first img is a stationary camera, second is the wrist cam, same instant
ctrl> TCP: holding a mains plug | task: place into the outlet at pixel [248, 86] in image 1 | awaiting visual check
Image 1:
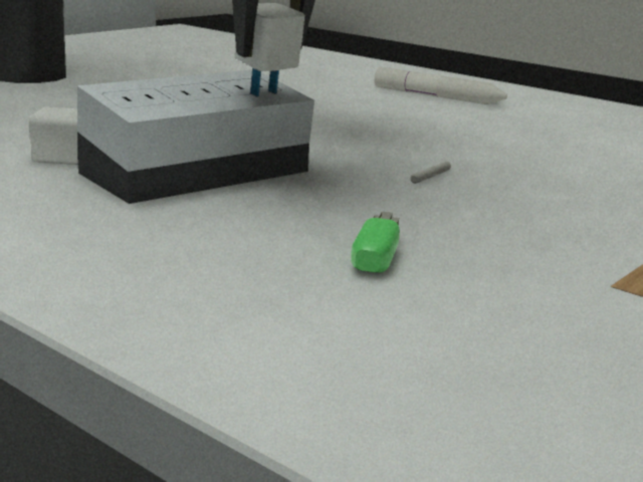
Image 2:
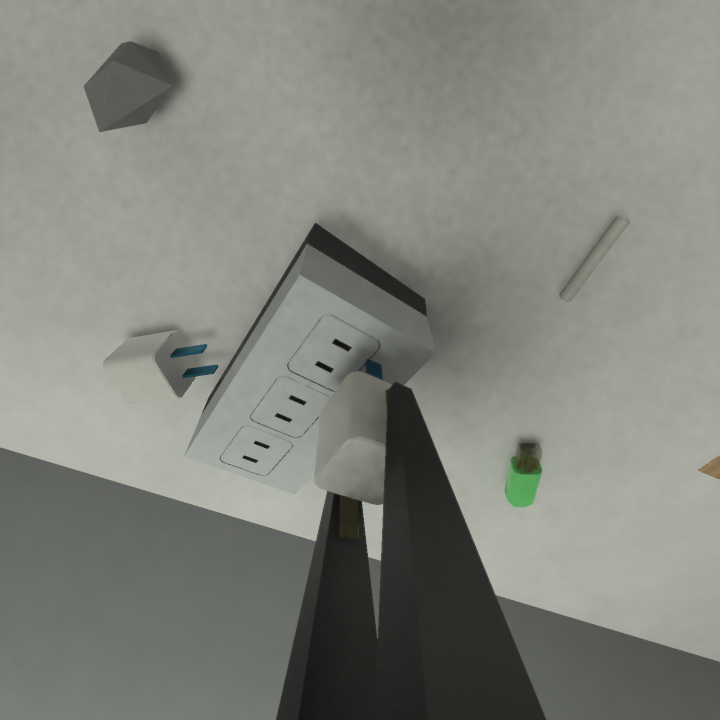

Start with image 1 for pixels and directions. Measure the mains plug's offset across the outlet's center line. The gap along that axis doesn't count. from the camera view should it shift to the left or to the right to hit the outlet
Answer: to the left
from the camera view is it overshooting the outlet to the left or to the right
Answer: to the right
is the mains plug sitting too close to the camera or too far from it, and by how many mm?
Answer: too close to the camera, 12.2 mm
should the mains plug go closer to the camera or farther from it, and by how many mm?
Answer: farther from the camera, 12.2 mm
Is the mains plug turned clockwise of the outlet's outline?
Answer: No.
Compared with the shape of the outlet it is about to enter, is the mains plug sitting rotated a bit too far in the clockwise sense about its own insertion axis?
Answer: No
